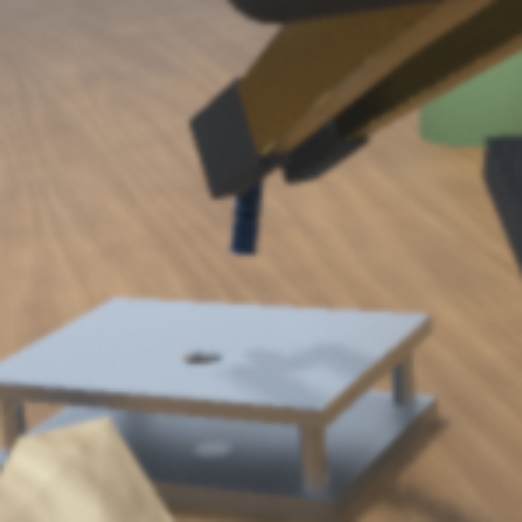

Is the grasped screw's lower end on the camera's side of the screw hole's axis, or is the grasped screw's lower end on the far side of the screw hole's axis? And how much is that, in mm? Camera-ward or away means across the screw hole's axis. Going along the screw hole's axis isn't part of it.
Hard to tell from this view: probably between 4.0 mm to the camera's side and 7.0 mm to the far side. A closer look or another angle would help.
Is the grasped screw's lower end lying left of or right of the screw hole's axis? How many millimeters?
Right, 10.1 mm
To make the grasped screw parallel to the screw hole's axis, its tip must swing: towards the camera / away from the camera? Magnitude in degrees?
Can't tell exactly from this view: somewhere between 14° towards and 16° away. I'd look again from closer, or from another side.
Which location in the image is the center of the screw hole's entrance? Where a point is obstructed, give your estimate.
(203, 357)
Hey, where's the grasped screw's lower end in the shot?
(243, 252)
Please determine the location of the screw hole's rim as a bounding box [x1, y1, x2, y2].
[185, 351, 221, 363]
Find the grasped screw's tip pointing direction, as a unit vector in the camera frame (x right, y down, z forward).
[-0.09, 0.97, 0.24]
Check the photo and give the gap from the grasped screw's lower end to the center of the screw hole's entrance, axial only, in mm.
20.3 mm
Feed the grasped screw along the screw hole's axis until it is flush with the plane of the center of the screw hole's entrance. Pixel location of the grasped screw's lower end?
(251, 346)
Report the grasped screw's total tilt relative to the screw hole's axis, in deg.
11°
